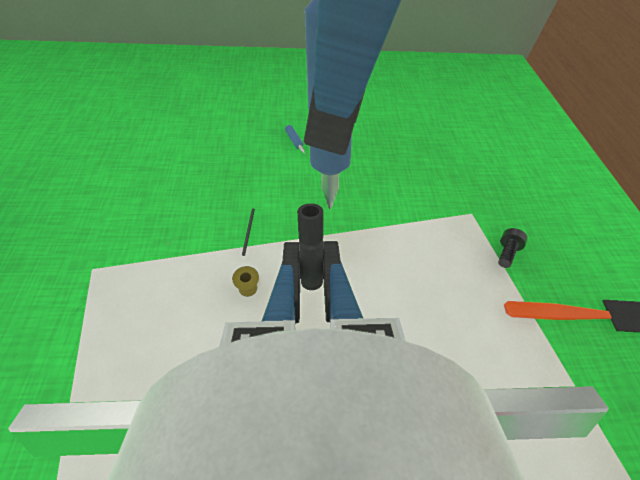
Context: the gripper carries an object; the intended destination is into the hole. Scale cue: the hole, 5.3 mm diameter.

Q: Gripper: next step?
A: Move the object 6 mm to the left and 1 mm further from the camera. Then slide it straight in.
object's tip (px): [330, 208]
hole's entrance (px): [310, 211]
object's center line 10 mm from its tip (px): [330, 179]
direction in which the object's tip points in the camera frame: [0.01, 0.73, 0.69]
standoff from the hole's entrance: 2 mm
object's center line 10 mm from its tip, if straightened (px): [330, 179]
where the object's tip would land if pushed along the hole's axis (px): [329, 213]
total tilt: 1°
